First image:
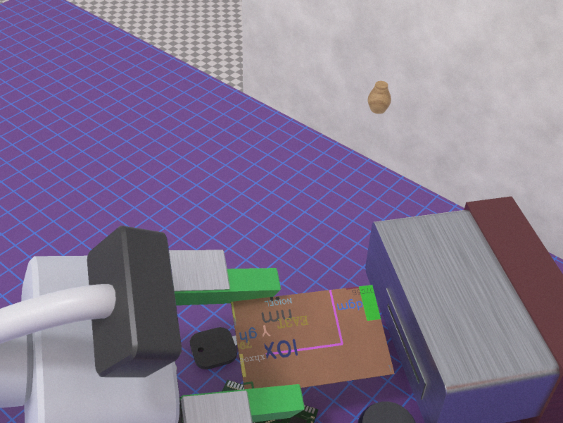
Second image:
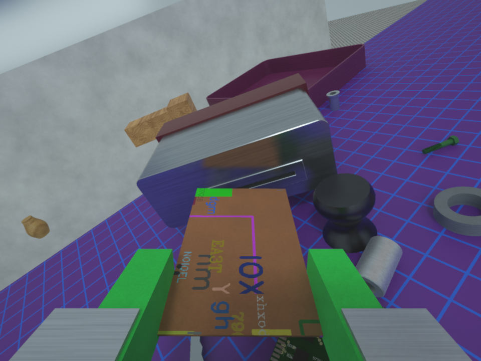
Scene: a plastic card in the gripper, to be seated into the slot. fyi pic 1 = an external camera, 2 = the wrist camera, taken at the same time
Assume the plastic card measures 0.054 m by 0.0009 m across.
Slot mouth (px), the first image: (402, 341)
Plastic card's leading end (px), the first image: (383, 328)
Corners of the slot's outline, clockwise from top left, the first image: (388, 302), (419, 380), (418, 383), (387, 306)
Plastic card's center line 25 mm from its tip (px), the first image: (342, 333)
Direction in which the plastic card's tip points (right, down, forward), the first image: [0.97, -0.09, 0.22]
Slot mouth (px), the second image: (253, 185)
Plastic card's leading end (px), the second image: (241, 188)
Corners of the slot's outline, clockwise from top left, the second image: (213, 194), (294, 171), (295, 174), (215, 198)
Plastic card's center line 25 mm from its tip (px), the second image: (241, 215)
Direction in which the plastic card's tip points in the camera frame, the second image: [0.01, -0.53, 0.85]
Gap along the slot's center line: 11.2 mm
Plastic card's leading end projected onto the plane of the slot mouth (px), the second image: (241, 178)
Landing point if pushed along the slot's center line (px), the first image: (401, 325)
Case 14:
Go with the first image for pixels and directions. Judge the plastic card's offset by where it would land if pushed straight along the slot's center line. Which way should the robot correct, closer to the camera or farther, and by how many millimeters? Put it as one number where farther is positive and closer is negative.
+3.2 mm
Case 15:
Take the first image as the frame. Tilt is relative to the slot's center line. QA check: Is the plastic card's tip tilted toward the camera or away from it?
The tip is tilted 3.3° away from the camera.
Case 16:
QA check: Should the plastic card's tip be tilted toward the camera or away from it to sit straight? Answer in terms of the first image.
The tip should be tilted 3.3° toward the camera.
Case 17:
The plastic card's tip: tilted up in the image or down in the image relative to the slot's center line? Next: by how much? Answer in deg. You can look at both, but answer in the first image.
1.3 deg down
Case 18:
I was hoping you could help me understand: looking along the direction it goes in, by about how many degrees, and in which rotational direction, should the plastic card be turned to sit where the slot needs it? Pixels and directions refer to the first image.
20.2° counterclockwise
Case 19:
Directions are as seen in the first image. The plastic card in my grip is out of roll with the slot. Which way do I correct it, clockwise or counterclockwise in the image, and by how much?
Counterclockwise, by 20.2°.
